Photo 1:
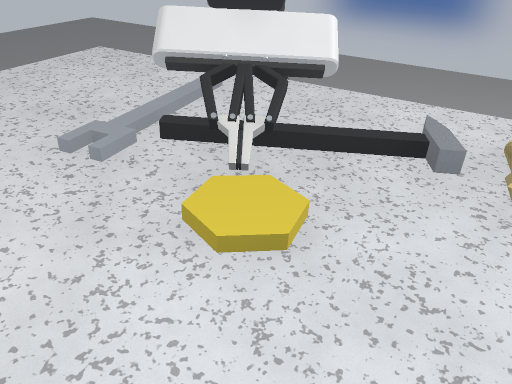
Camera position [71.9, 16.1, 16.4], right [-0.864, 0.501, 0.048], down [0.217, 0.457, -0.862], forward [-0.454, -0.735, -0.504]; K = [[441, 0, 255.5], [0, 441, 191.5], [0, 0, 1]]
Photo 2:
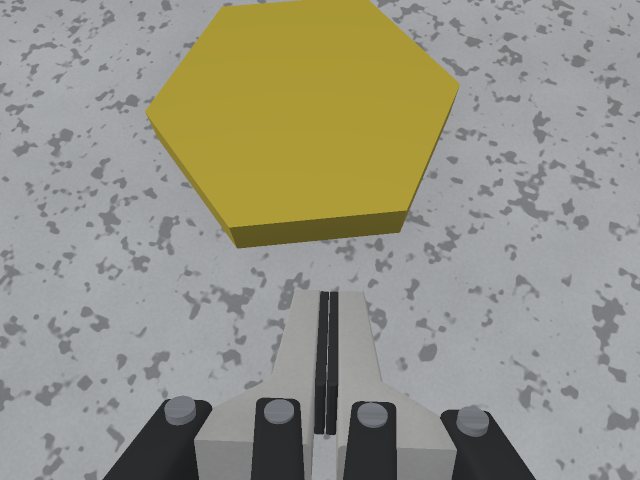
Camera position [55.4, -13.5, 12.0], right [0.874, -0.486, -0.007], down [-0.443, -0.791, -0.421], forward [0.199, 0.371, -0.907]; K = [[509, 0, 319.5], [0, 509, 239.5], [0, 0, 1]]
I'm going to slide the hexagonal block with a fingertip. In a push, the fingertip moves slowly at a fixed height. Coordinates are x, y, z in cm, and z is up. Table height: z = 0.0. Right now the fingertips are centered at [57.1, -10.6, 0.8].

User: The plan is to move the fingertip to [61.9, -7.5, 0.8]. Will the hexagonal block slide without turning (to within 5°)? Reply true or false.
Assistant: false

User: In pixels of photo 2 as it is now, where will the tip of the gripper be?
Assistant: [425, 134]

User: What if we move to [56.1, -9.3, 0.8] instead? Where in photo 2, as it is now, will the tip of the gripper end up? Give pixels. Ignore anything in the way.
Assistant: [263, 285]
